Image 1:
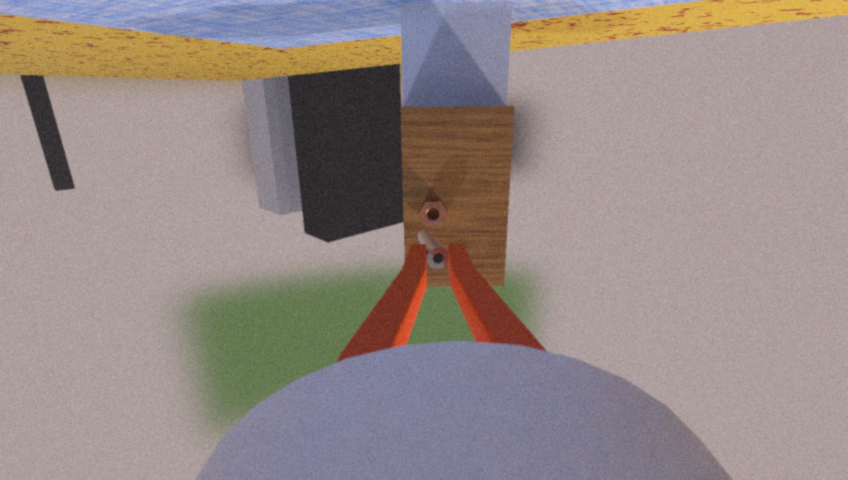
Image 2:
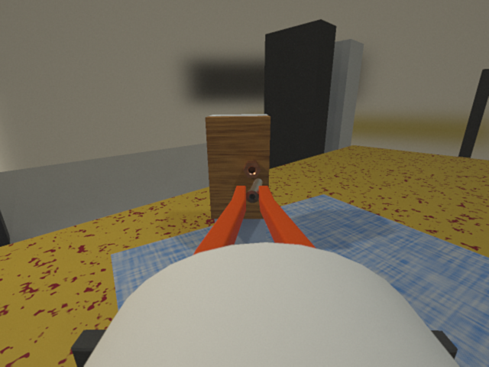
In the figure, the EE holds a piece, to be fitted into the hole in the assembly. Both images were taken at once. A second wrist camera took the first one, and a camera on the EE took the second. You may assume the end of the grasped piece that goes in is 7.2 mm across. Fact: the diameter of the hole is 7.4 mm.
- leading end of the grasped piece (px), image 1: (425, 236)
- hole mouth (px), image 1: (433, 214)
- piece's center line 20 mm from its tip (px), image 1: (432, 249)
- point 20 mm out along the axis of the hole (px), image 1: (433, 224)
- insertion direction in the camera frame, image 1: [0.01, -0.32, 0.95]
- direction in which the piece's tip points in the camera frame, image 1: [-0.17, -0.30, 0.94]
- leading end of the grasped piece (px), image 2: (258, 182)
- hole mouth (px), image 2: (252, 170)
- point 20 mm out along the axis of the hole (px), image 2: (252, 176)
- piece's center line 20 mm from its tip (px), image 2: (254, 191)
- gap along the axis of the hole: 39.8 mm
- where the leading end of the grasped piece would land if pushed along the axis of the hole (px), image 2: (256, 170)
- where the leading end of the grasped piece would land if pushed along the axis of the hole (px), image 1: (425, 215)

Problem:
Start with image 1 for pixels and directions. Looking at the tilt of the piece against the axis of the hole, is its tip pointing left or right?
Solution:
left

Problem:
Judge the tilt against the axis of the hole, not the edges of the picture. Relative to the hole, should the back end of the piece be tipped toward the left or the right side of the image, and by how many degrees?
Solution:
Toward the left side, 10.5 degrees

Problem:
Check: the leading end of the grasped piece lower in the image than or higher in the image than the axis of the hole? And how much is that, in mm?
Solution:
0.3 mm lower

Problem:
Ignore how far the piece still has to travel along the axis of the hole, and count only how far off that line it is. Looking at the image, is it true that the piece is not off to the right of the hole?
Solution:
Yes

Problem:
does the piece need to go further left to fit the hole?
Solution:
no

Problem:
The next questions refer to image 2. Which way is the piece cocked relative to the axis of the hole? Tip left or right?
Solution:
right

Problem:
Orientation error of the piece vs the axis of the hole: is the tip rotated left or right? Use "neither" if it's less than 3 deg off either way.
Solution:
right

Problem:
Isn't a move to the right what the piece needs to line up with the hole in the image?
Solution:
No

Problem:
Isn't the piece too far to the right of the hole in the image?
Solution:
Yes
